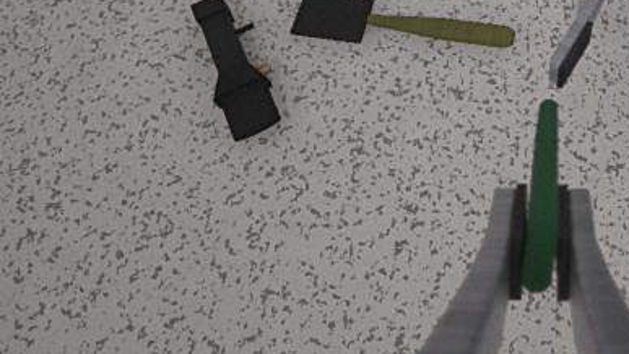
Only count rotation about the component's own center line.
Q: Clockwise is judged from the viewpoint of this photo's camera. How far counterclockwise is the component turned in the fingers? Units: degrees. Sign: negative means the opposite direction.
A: -7
